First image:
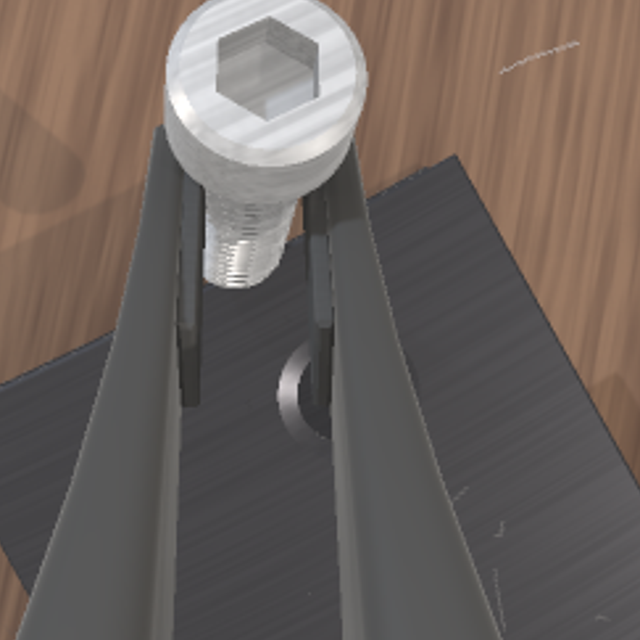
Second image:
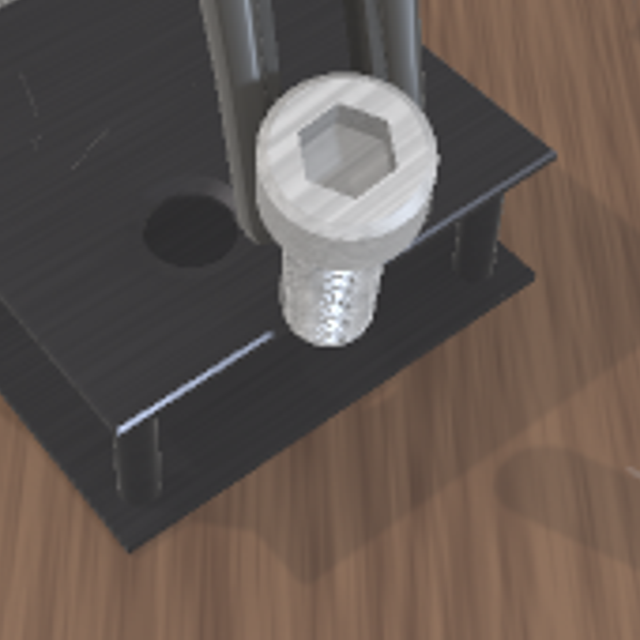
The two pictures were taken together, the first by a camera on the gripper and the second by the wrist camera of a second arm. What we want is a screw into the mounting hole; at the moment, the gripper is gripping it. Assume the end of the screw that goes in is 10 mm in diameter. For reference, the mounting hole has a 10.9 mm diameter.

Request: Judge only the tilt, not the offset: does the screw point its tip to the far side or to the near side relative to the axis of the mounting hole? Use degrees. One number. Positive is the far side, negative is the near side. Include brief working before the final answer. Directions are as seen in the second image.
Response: Tip at (327, 303)
30 mm back along its center line: (340, 199)
If it were straight, that would be at (337, 108)
The difference has a component of 79.5 px to the near side
At about 8.06 px/mm, that's 79.5 / 8.06 = 9.9 mm
Its back end leans asin(9.9 / 30) = 19° that way, so its tip points to the far side
Answer: 19
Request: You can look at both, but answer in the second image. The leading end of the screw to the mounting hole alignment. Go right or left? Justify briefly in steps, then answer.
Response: Tip at (327, 303), mounting hole at (190, 225)
Gap along the axis ≈ 3.8 mm
Pushed straight in, it lands at (325, 324)
Its miss has a component of 136.0 px right
Scale that way ≈ 9.09 px/mm
Offset = 136.0 / 9.09 = 15.0 mm
Answer: left
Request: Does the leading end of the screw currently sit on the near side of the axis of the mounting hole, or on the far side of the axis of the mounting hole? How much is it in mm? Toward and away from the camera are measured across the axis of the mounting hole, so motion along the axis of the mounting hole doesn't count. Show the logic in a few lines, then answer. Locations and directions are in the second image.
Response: Tip at (327, 303), mounting hole at (190, 225)
Gap along the axis ≈ 3.8 mm
Pushed straight in, it lands at (325, 324)
Its miss has a component of 97.1 px to the near side
Scale that way ≈ 7.2 px/mm
Offset = 97.1 / 7.2 = 13.5 mm
Answer: near side, 13.5 mm
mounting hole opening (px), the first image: (349, 394)
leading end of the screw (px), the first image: (234, 245)
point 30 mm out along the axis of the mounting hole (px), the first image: (379, 431)
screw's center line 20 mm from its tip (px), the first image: (248, 173)
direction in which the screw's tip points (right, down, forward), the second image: [0.06, 0.46, 0.89]
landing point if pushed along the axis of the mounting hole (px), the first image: (234, 245)
